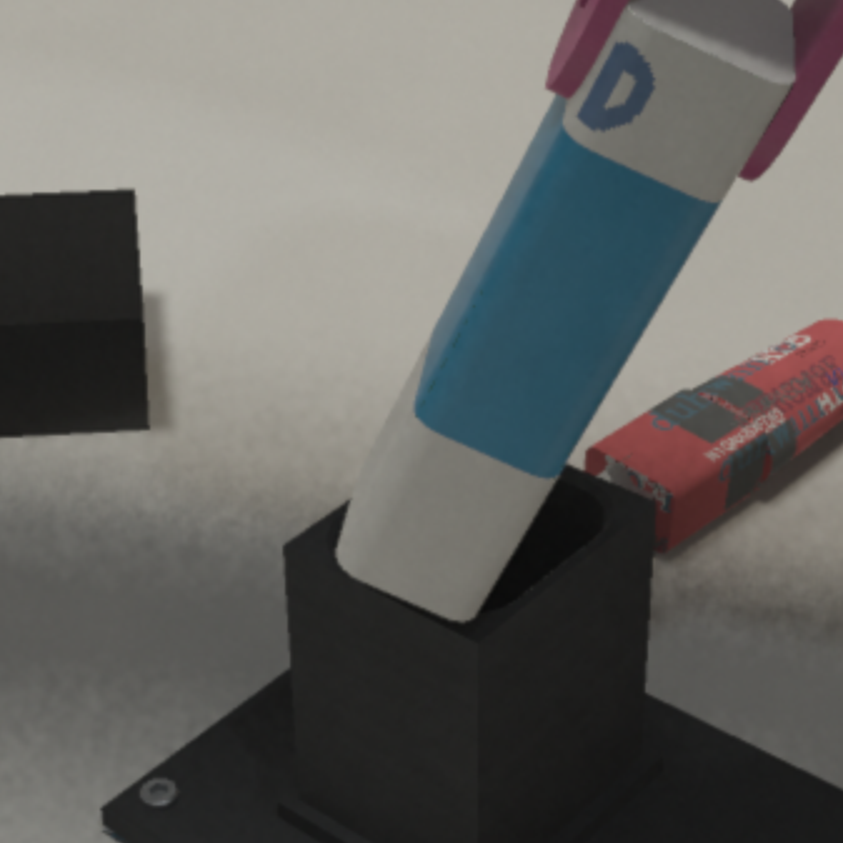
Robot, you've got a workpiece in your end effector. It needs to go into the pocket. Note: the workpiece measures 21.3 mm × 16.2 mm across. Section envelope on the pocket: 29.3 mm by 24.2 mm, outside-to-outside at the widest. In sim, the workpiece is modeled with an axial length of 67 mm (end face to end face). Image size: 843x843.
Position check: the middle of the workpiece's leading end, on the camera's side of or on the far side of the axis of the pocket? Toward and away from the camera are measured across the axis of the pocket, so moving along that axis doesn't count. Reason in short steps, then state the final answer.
Tip at (416, 540), pocket at (470, 523)
Gap along the axis ≈ 8.3 mm
Pushed straight in, it lands at (417, 600)
Its miss has a component of 76.9 px towards the camera
Scale that way ≈ 5.3 px/mm
Offset = 76.9 / 5.3 = 14.5 mm
So: Camera's side
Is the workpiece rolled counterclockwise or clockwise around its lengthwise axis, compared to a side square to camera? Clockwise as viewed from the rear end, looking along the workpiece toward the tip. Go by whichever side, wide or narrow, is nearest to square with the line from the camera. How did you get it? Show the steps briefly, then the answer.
Across its tip, its midline runs from (347, 510) to (484, 570)
Square to the camera, that would run from (350, 503) to (482, 577)
So it's rolled about 9° counterclockwise
So: Counterclockwise
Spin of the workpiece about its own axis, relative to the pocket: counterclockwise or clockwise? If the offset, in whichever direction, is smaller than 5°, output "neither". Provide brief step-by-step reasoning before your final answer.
Across its tip, its midline runs from (347, 510) to (484, 570)
Matched to the pocket, that would run from (364, 492) to (469, 589)
So it's rolled about 32° counterclockwise
So: Counterclockwise
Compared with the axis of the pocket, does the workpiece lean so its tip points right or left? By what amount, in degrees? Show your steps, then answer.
Tip at (416, 540)
50 mm back along its center line: (627, 160)
If it were straight, that would be at (407, 113)
The difference has a component of 220.5 px right
At about 10.66 px/mm, that's 220.5 / 10.66 = 20.7 mm
Its rear end leans asin(20.7 / 50) = 24° that way, so its tip points left
So: Left, 24°
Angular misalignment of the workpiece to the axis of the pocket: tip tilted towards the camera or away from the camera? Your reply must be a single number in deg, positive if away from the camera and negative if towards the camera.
2
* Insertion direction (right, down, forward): [0.05, 0.82, 0.57]
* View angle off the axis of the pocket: 54°
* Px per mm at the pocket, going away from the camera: 5.0
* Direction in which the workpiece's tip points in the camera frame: [-0.36, 0.73, 0.58]
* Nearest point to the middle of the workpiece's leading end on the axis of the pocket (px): (470, 464)
